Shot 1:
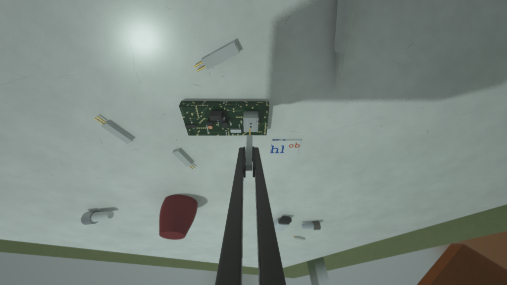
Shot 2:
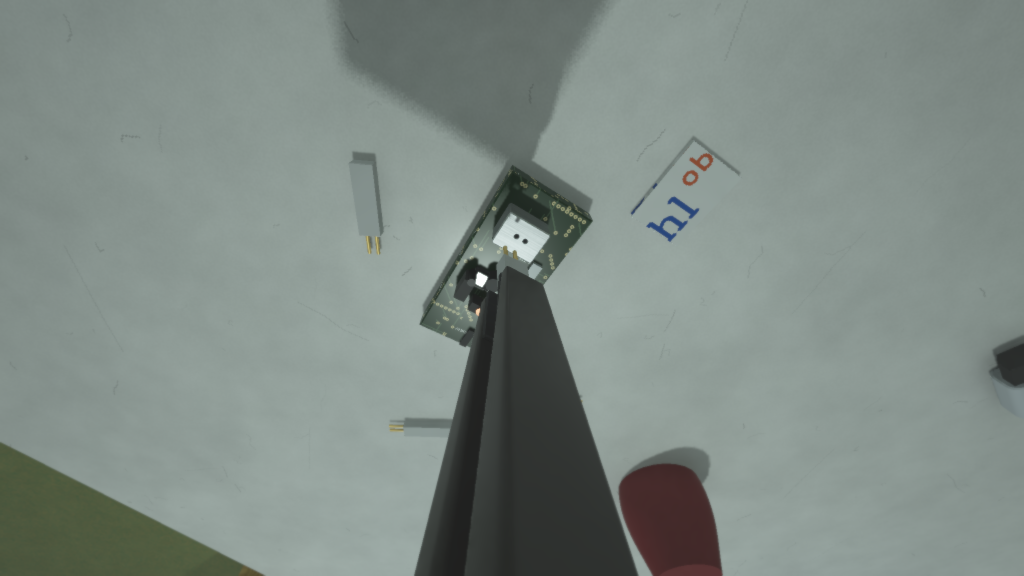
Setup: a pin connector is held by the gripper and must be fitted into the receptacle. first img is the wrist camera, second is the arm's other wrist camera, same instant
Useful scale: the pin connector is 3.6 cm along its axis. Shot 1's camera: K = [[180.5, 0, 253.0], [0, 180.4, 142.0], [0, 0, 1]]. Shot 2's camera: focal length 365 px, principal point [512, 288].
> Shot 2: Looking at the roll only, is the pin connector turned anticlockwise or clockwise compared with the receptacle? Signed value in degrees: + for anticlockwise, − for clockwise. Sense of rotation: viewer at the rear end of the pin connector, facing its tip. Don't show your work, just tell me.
1
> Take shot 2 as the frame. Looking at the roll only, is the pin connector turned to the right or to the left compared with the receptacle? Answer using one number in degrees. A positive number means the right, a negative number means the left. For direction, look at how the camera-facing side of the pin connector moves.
-1
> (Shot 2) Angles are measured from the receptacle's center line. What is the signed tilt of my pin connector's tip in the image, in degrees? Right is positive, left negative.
-4°
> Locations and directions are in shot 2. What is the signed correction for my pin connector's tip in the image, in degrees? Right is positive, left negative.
4°
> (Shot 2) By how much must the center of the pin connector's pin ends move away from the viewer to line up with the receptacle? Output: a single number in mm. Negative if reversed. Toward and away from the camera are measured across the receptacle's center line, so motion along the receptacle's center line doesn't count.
1.3
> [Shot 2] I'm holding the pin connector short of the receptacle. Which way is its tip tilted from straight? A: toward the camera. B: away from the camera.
A
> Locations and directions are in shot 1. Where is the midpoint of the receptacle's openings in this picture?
[250, 125]
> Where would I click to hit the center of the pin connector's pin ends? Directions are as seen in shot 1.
[250, 130]
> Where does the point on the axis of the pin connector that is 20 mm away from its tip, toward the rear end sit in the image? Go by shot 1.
[249, 149]
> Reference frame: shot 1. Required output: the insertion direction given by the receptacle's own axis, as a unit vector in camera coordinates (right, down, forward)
[-0.03, -0.71, 0.70]
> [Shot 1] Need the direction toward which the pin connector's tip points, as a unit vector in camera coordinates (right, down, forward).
[0.01, -0.78, 0.63]
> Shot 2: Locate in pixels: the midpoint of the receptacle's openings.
[520, 239]
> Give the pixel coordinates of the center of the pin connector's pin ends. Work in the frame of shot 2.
[509, 249]
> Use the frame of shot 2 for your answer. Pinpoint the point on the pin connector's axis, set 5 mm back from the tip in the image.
[510, 258]
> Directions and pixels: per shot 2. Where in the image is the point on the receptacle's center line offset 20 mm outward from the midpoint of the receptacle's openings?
[522, 267]
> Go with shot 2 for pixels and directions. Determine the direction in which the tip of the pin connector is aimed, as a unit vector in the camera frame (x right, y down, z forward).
[-0.07, -0.60, 0.79]
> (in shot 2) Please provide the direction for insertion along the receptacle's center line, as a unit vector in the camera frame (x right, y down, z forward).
[0.00, -0.54, 0.84]
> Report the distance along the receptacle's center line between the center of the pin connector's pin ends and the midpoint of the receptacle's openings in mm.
10.6 mm
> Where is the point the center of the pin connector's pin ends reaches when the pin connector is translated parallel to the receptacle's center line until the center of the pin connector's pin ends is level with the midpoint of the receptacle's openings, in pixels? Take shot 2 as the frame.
[510, 235]
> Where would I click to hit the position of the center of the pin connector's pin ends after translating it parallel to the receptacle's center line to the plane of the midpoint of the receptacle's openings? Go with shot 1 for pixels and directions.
[249, 122]
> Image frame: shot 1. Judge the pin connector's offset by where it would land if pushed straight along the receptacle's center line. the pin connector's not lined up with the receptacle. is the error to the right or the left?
to the left
